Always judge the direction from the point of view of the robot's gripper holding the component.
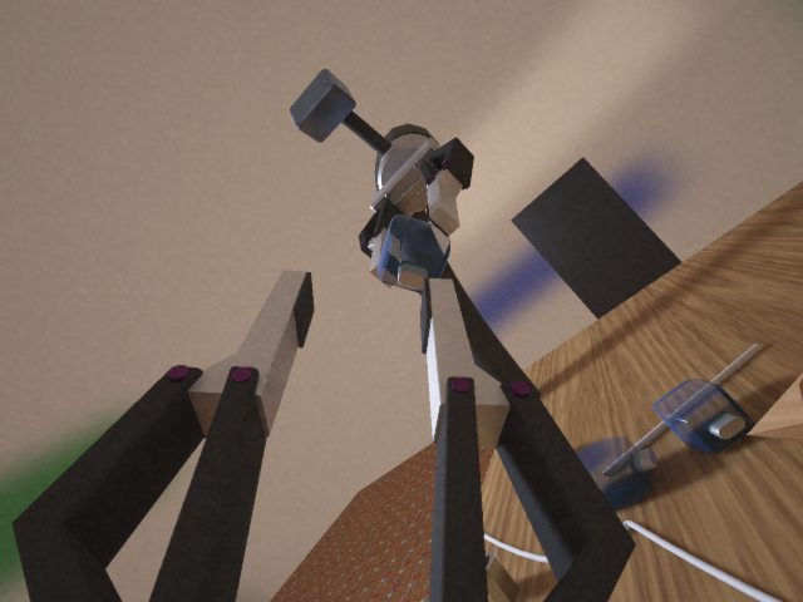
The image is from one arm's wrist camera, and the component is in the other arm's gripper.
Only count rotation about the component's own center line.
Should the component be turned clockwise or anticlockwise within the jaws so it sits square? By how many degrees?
Anticlockwise, 26°
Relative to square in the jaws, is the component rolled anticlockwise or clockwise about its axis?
Clockwise
